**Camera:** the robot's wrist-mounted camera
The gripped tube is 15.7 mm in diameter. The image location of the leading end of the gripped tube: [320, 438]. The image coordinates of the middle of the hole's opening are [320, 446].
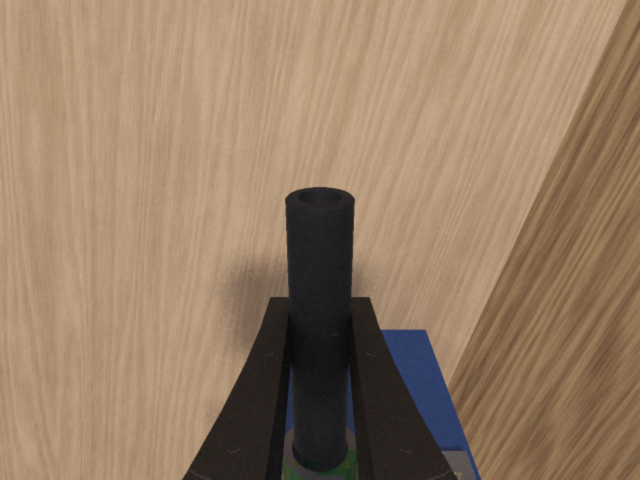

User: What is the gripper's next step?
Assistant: It's lined up and straight, so slide it straight in.
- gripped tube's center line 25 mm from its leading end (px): [320, 373]
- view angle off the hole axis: 40 degrees
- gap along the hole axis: 3.3 mm
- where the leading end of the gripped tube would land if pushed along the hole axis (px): [320, 446]
